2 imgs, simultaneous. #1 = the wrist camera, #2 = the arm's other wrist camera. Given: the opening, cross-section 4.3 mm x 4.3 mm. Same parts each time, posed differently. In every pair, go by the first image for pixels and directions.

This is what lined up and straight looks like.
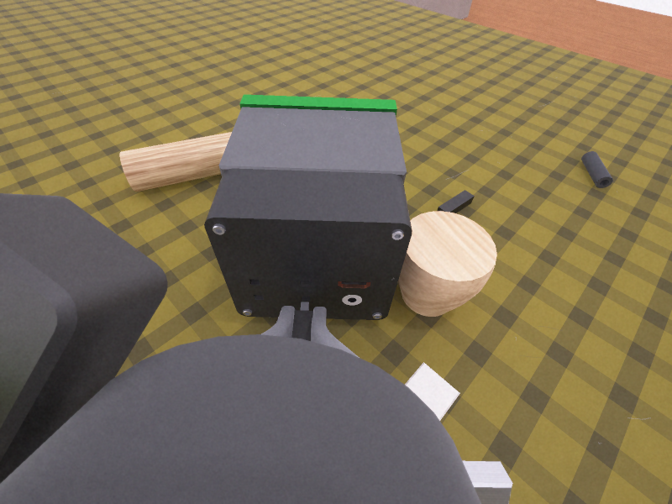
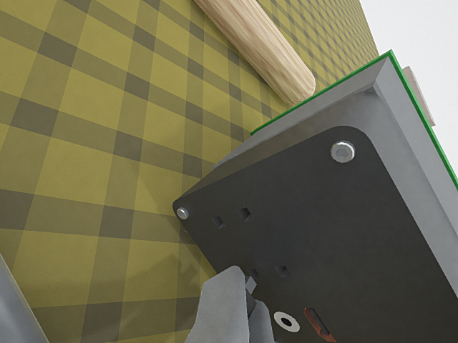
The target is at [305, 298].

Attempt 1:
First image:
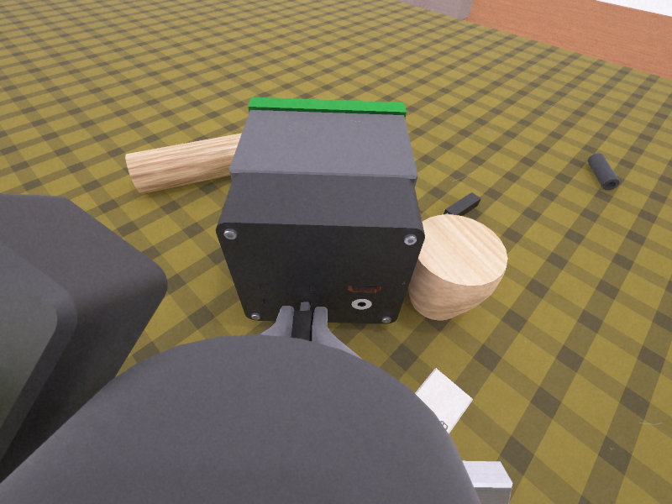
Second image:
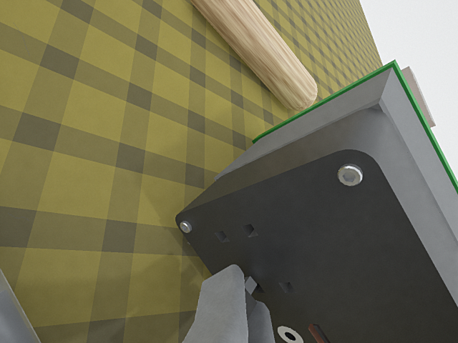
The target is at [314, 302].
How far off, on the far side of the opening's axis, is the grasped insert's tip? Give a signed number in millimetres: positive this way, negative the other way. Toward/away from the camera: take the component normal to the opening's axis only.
0
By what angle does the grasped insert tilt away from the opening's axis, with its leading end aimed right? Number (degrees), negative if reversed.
1
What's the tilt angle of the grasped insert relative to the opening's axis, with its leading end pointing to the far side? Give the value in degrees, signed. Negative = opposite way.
-1
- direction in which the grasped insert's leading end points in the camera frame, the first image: [0.03, -0.78, 0.63]

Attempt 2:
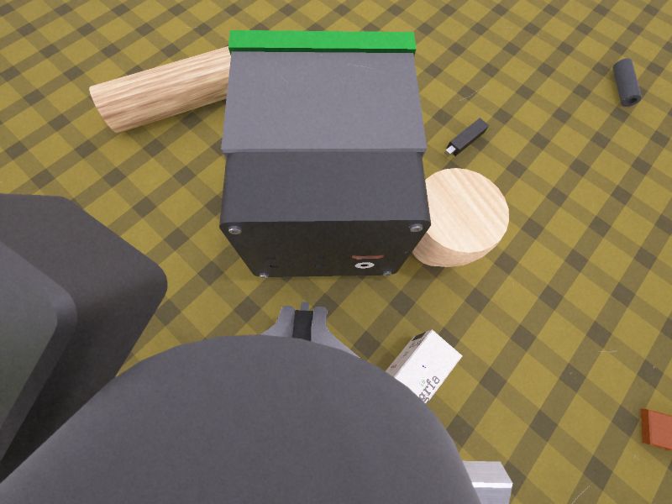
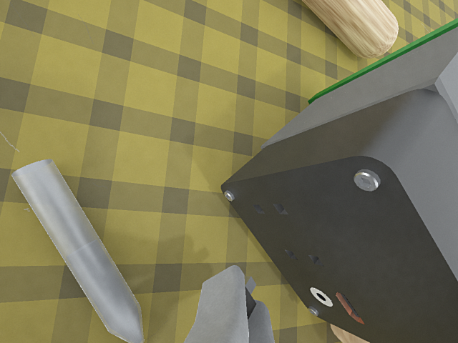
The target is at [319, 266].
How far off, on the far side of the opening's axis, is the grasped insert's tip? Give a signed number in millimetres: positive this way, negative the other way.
-1
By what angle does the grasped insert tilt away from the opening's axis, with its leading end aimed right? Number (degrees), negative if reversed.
4
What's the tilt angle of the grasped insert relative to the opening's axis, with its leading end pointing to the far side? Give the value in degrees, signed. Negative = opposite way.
20
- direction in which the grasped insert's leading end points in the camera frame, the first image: [0.01, -0.76, 0.65]

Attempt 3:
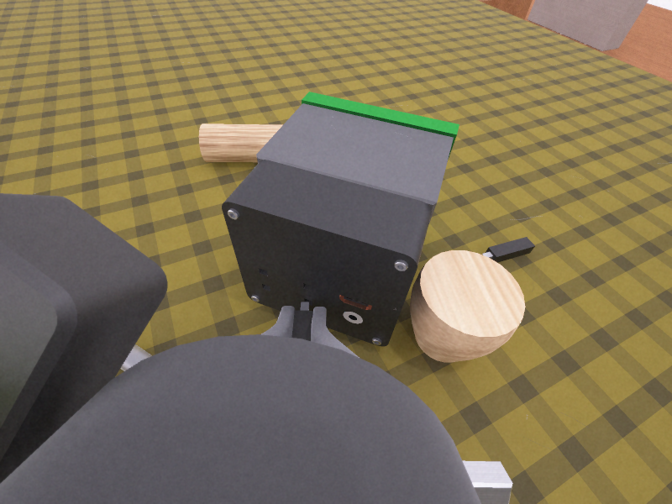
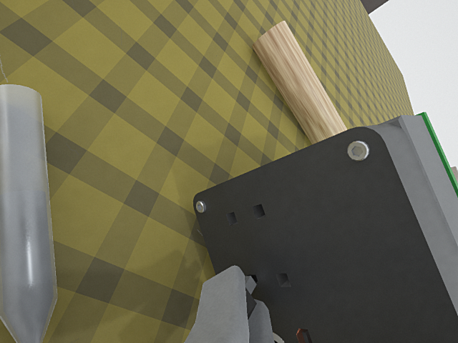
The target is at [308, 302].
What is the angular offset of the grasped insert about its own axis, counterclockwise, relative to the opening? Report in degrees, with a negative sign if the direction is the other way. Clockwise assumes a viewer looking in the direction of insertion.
1
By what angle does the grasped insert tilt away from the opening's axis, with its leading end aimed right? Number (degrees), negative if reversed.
-19
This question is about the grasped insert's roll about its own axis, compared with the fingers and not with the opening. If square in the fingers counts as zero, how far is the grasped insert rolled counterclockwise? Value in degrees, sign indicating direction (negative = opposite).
0
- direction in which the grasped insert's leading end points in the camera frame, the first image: [0.01, -0.76, 0.65]

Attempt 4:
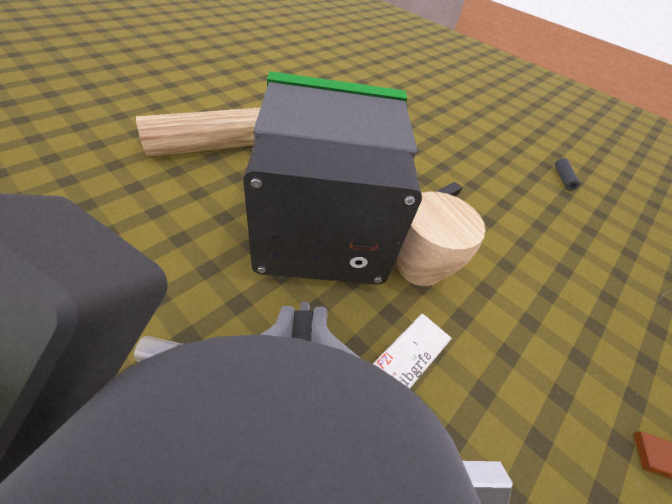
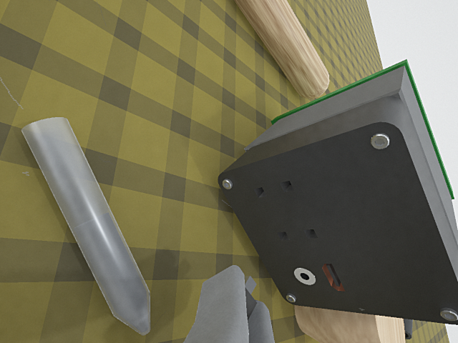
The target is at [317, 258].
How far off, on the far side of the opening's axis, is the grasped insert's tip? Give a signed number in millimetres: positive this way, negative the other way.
-2
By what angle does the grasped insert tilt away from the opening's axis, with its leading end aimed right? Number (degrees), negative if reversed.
0
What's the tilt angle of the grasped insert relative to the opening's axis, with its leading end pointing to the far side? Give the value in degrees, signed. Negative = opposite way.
0
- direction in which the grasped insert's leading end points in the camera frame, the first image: [0.01, -0.76, 0.65]
